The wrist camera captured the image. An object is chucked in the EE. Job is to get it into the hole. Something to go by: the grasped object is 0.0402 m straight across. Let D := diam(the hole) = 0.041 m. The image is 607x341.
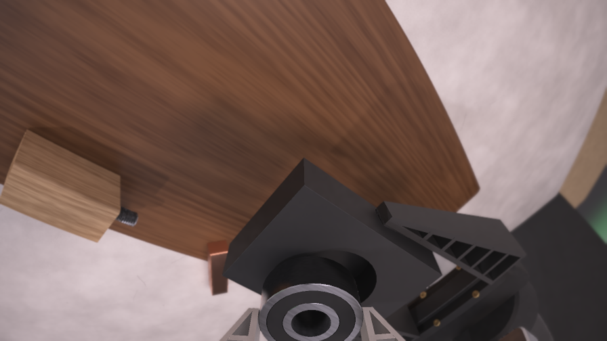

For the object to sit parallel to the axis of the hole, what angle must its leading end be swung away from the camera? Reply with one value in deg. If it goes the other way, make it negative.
-9
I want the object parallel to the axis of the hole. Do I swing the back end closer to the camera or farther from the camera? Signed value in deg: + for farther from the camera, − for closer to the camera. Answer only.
9
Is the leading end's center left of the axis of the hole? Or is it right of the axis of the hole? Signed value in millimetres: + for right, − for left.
-8.9
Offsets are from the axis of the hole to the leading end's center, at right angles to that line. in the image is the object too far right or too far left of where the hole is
too far left
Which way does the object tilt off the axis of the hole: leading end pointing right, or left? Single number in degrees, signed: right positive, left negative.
-1
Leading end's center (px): (309, 294)
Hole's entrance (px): (330, 284)
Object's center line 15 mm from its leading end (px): (310, 319)
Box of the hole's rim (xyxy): [282, 250, 376, 313]
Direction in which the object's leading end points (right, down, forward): [-0.01, -0.34, 0.94]
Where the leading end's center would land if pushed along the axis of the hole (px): (309, 285)
